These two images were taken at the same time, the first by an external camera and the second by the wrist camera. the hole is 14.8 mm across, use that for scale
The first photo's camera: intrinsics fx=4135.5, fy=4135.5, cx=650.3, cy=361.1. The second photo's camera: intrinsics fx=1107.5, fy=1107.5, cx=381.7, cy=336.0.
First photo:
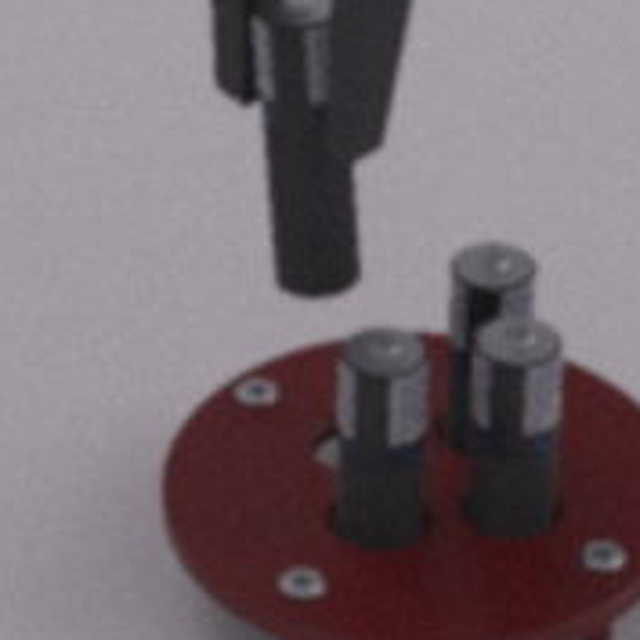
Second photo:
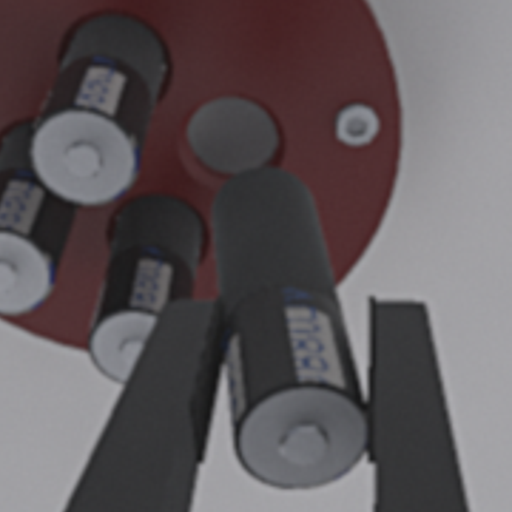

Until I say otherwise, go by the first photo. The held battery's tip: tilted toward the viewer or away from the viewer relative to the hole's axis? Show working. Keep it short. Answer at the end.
Tip at (318, 278)
30 mm back along its center line: (306, 118)
If it were straight, that would be at (320, 123)
The difference has a component of 6.0 px away from the viewer
At about 3.3 px/mm, that's 6.0 / 3.3 = 1.8 mm
Its rear end leans asin(1.8 / 30) = 3° that way, so its tip points toward the viewer
Answer: Toward
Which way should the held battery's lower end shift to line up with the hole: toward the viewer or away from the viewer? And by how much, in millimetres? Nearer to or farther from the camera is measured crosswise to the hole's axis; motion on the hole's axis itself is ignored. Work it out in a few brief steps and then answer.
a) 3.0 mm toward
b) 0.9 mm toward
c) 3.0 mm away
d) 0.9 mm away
The first photo: tip at (318, 278), hole at (359, 440)
The second photo: tip at (263, 212), hole at (231, 143)
Let g be the gap along the axis, d the offset away from the first photo's camera, and s the offset to the right in the first photo
s ≈ -7.2 mm
In the first photo it looks 26.4 mm out along the axis: 0.81 g + 0.59 d = 26.4
In the second photo it looks 5.2 mm across the axis (right is positive): 0.77 d - 0.63 s = 5.2
Solving: g = 32.0 mm, d = 0.9 mm
Answer: b
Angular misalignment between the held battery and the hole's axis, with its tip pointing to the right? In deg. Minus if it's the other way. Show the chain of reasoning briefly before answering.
Tip at (318, 278)
30 mm back along its center line: (306, 118)
If it were straight, that would be at (320, 123)
The difference has a component of 14.0 px to the left
At about 6.26 px/mm, that's 14.0 / 6.26 = 2.2 mm
Its rear end leans asin(2.2 / 30) = 4° that way, so its tip points to the right
Answer: 4
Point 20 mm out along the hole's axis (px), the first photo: (360, 342)
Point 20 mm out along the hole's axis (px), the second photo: (226, 200)
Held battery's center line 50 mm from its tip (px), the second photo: (303, 439)
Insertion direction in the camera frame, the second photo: [-0.07, -0.56, 0.82]
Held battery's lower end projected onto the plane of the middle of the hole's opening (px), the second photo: (266, 119)
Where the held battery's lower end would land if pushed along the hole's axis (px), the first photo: (316, 436)
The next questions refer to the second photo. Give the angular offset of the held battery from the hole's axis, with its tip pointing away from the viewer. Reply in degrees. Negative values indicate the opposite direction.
1
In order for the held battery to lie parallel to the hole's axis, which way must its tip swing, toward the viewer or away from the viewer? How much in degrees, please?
Toward, 1°
